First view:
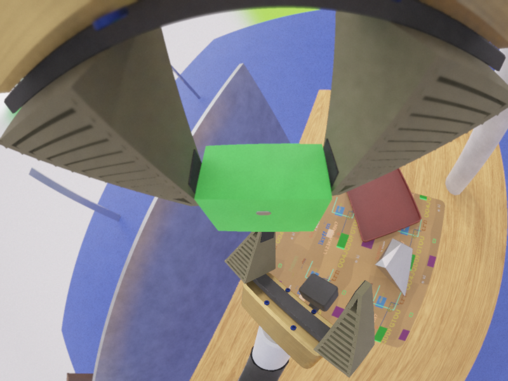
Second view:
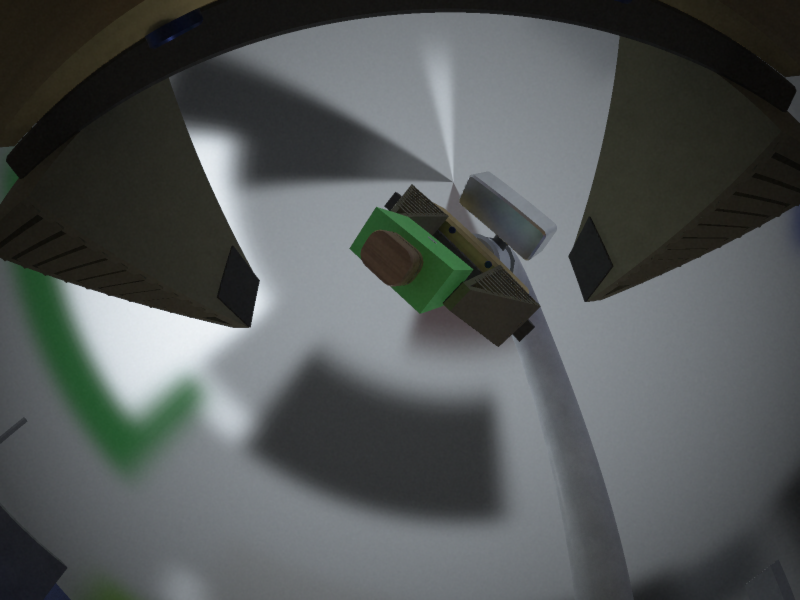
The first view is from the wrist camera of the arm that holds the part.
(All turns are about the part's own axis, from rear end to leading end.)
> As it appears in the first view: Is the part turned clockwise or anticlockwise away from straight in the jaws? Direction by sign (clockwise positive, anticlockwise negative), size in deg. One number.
5

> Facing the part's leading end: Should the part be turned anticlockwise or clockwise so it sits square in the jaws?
Clockwise
